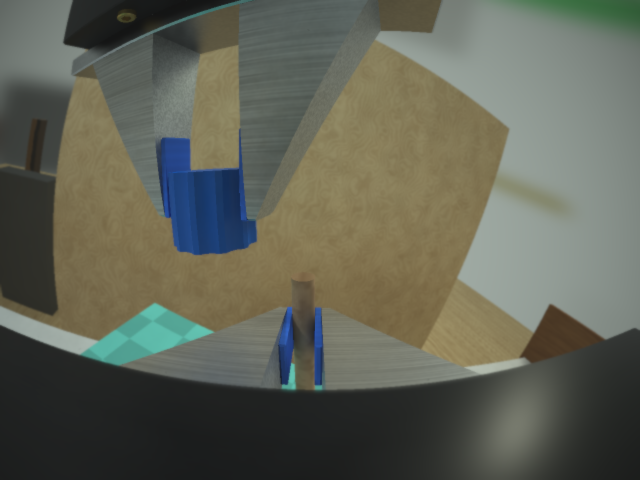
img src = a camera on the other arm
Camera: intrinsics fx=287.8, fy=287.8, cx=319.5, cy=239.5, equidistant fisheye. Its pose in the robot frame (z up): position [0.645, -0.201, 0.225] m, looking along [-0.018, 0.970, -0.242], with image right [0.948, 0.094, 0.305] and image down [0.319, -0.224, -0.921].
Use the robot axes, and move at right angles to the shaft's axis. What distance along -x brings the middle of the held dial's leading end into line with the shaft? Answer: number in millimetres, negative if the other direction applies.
-21.6
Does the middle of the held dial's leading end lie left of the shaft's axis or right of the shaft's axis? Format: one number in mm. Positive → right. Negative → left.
-20.4
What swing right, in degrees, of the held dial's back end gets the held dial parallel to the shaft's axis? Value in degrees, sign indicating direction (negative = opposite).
0
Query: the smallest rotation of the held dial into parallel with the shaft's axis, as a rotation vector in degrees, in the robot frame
[0, 0, 0]
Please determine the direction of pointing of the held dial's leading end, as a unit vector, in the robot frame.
[0.29, 0.05, -0.96]
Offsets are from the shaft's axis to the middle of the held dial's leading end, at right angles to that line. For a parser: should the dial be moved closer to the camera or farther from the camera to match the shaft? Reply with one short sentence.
It should be moved closer to the camera.
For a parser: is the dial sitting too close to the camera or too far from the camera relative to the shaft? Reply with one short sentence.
It is too far from the camera.
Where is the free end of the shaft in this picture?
[303, 276]
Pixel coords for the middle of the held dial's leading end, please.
[215, 241]
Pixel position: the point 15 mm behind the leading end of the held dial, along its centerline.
[211, 180]
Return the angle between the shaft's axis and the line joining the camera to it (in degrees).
67 degrees
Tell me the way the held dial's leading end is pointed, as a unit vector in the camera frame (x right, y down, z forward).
[-0.01, 0.96, 0.27]
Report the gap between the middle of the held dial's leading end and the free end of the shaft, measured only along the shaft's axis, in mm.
6.6 mm
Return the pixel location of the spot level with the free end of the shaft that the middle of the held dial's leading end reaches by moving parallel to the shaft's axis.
[218, 266]
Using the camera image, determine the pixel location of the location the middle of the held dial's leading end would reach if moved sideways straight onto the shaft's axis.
[302, 249]
